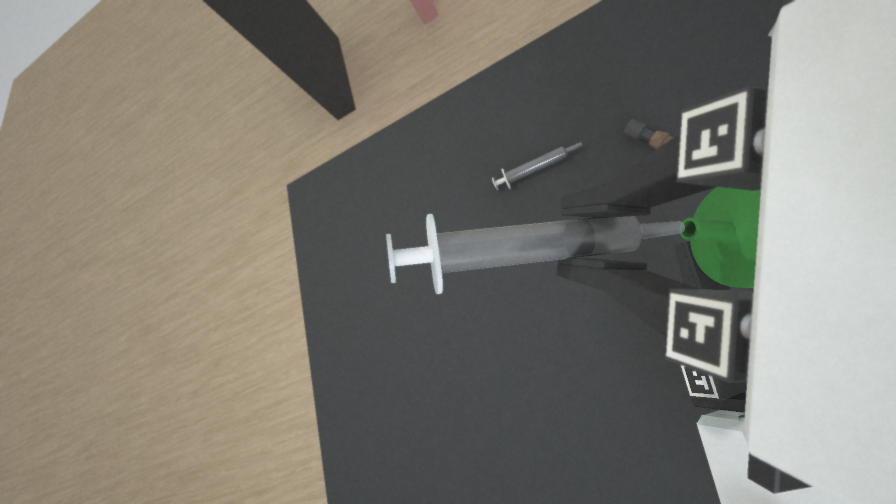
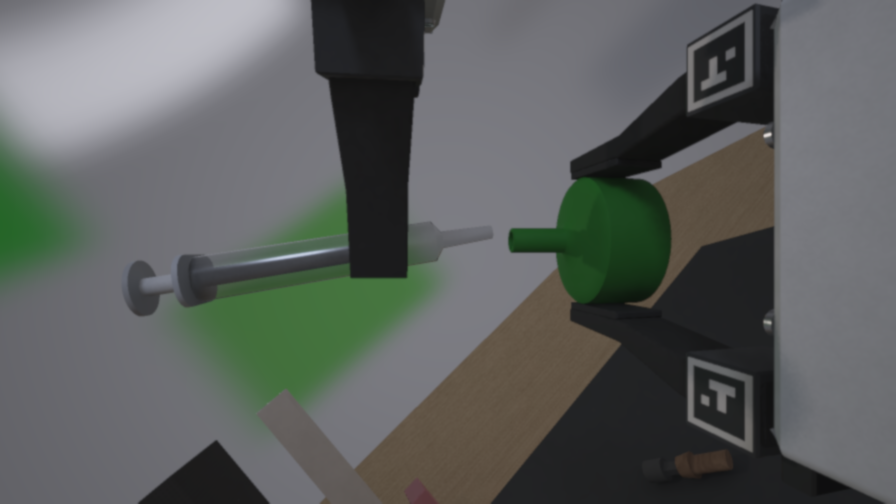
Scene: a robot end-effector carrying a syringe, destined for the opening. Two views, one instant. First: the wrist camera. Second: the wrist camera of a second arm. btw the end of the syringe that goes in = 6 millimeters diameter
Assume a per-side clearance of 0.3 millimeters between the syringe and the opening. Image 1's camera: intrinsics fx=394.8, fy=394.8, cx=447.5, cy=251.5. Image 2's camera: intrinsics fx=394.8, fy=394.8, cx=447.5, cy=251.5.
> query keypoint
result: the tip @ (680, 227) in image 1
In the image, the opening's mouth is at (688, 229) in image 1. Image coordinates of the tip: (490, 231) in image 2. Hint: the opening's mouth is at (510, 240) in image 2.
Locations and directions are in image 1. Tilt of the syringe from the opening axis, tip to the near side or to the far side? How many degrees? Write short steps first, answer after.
If it were straight, the syringe would be seen about 44° from end-on
It's seen about 51° from end-on
Its rear end leans 51 - 44 = 7° to the far side, so its tip points to the near side
=> 7 degrees to the near side
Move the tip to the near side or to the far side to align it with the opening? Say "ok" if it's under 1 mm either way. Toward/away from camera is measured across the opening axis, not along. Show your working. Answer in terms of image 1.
Image 1: tip at (680, 227), opening at (688, 229)
Image 2: tip at (490, 231), opening at (510, 240)
Let g be the gap along the axis, d the offset away from image 1's camera, and s the offset downward in image 1
s ≈ -0.4 mm
In image 1 it looks 2.8 mm out along the axis: 0.68 g + 0.73 d = 2.8
In image 2 it looks 7.0 mm out along the axis: 0.97 g + 0.09 d - 0.23 s = 7.0
Solving: g = 7.4 mm, d = -3.1 mm
=> Far side
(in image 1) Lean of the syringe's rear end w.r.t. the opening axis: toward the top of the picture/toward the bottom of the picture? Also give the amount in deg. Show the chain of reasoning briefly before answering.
Tip at (680, 227)
50 mm back along its center line: (557, 240)
If it were straight, that would be at (566, 218)
The difference has a component of 22.6 px toward the bottom of the picture
At about 2.8 px/mm, that's 22.6 / 2.8 = 8.1 mm
Its rear end leans asin(8.1 / 50) = 9° that way, so its tip points toward the top of the picture
=> 9 degrees down
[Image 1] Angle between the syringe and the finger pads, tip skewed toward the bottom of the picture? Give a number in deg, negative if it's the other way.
-9
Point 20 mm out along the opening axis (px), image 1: (647, 226)
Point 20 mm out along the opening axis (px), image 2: (455, 240)
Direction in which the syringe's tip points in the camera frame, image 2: [0.97, -0.16, 0.20]
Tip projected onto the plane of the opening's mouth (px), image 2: (511, 232)
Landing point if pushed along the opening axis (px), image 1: (695, 228)
